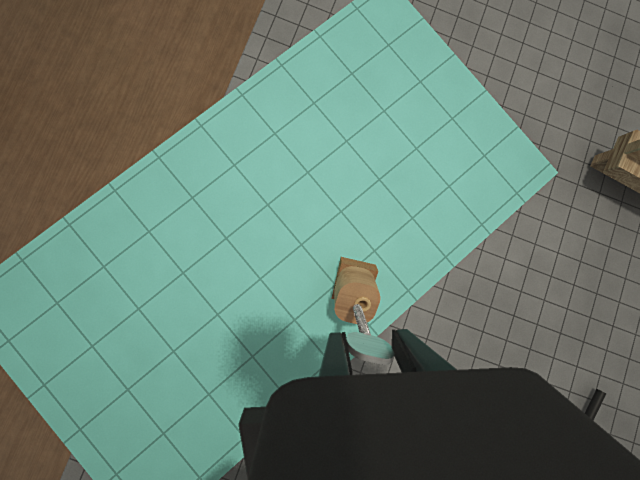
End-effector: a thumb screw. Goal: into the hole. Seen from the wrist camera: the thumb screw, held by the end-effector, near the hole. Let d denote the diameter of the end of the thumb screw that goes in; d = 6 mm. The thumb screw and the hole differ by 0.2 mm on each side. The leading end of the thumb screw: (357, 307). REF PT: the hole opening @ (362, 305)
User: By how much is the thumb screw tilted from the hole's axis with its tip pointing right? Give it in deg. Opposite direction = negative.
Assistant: -4
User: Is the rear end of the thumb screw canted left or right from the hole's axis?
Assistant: right
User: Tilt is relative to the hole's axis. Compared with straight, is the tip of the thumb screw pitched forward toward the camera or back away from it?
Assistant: The tip is pitched back away from the camera.
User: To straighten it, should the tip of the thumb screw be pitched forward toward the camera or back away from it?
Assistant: The tip should be pitched forward toward the camera.
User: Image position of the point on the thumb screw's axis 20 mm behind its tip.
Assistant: (362, 324)
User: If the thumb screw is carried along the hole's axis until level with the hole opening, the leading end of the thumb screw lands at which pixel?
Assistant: (356, 304)
